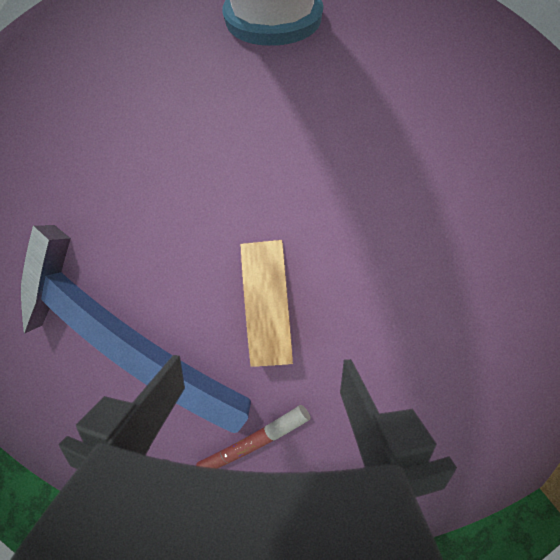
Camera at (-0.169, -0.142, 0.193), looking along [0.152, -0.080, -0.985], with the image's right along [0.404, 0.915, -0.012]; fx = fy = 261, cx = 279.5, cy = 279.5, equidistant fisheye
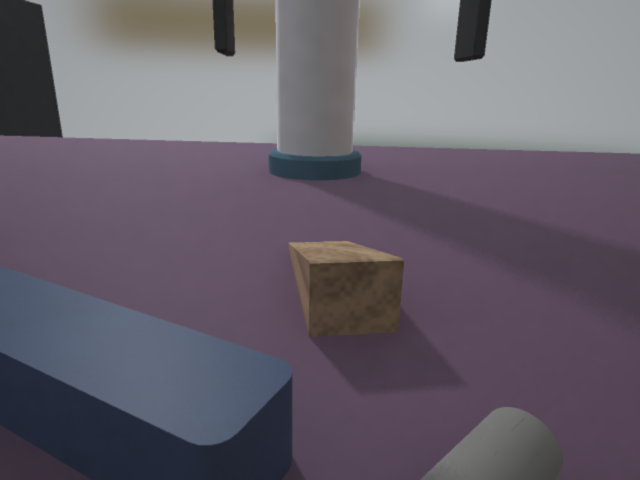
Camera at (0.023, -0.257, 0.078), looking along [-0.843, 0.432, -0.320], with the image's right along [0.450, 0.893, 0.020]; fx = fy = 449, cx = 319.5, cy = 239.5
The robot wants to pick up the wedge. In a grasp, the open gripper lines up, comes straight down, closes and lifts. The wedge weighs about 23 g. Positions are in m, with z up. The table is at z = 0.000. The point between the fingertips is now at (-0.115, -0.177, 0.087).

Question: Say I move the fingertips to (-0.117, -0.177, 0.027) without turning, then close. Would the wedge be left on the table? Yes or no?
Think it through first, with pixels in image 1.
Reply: Open fingertips: (211, 326) and (321, 328)
Their height above the table: 0.027 m
Way in: clear.
Between the pads: nothing. They close 0.005 m short of it.
Answer: Yes

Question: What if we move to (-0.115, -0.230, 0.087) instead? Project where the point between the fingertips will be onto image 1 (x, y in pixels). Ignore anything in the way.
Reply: (171, 404)

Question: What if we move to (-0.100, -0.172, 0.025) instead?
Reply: (282, 345)

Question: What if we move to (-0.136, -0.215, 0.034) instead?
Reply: (202, 327)

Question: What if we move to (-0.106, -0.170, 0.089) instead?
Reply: (280, 387)

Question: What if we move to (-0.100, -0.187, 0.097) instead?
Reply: (253, 419)

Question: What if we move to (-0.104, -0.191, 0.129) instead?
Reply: (231, 465)

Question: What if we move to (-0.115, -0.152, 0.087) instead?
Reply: (310, 358)
